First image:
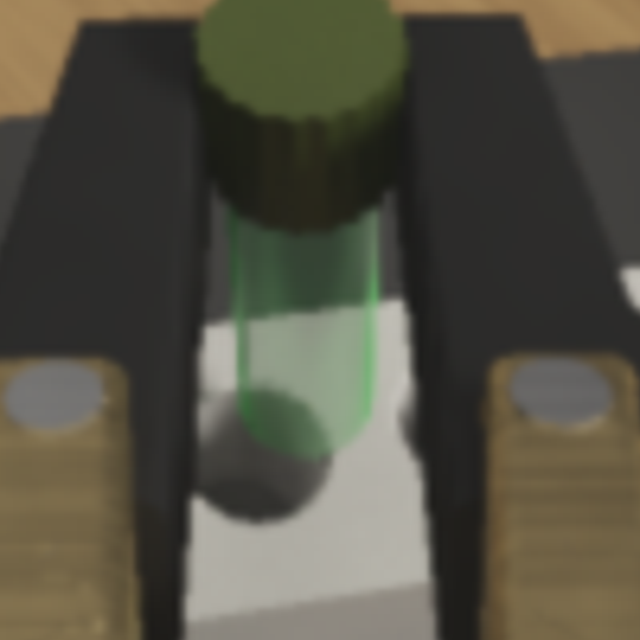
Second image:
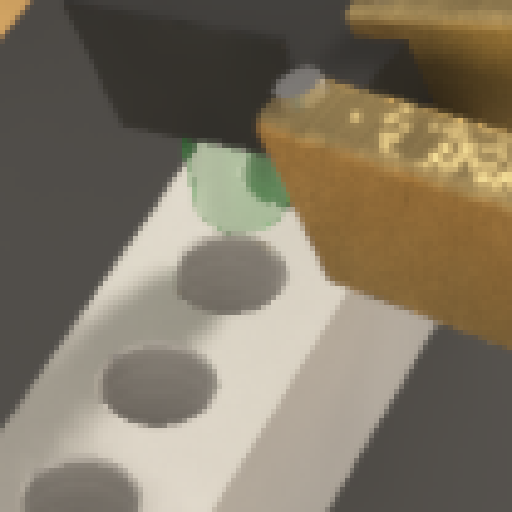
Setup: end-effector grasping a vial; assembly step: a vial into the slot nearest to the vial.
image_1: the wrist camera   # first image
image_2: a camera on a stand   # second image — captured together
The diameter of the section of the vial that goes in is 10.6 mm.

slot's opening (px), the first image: (254, 450)
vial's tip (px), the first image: (306, 402)
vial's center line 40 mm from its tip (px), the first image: (300, 71)
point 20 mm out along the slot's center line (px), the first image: (274, 332)
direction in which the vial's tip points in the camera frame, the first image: [0.03, 0.72, 0.69]
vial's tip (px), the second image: (243, 202)
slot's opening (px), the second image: (228, 273)
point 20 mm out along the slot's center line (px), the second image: (231, 137)
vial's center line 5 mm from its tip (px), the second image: (238, 170)
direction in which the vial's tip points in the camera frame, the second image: [0.05, 0.66, 0.75]
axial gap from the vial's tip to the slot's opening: 7.5 mm
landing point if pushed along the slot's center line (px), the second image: (242, 252)
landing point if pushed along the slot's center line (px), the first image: (297, 443)
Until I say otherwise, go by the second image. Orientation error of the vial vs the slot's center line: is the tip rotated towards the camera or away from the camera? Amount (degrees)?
away, 2°
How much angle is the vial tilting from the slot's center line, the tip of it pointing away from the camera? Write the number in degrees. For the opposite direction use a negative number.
2
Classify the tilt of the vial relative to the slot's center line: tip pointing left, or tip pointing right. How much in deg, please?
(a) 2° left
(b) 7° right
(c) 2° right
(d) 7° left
b
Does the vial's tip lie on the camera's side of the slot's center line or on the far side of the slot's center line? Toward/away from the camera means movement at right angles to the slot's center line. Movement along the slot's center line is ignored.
far side
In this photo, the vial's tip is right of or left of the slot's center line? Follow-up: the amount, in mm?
right, 1.4 mm
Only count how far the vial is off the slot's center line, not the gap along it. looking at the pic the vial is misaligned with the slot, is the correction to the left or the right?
to the left
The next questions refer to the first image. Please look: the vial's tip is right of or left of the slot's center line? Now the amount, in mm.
right, 3.4 mm
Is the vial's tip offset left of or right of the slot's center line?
right
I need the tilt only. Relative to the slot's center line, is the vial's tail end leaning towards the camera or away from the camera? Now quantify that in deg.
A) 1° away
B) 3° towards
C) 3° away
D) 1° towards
C
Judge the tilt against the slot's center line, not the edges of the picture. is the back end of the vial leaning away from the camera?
yes
